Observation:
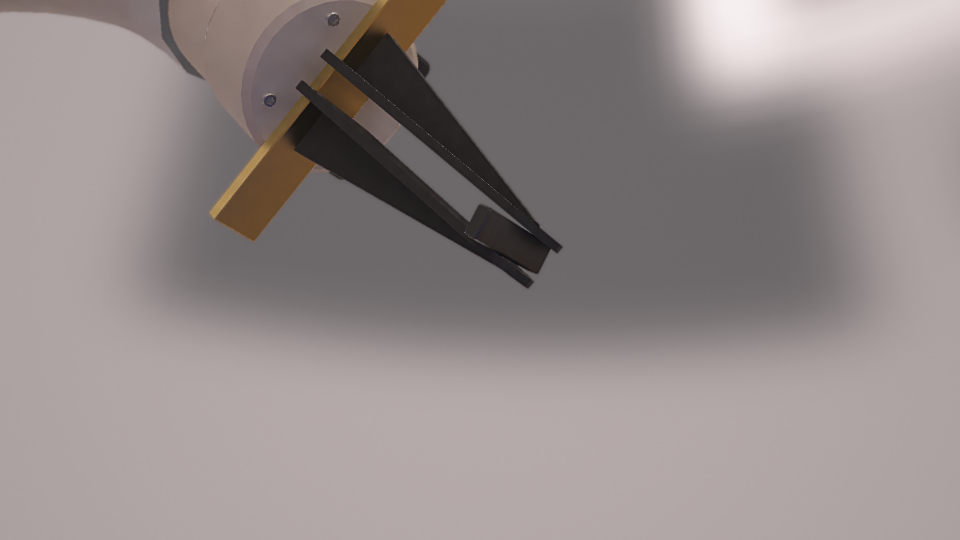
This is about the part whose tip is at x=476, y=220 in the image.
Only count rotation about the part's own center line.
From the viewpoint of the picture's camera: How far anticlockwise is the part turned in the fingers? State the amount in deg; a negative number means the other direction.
+13
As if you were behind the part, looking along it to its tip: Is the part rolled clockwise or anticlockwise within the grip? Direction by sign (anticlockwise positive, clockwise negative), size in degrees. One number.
-13
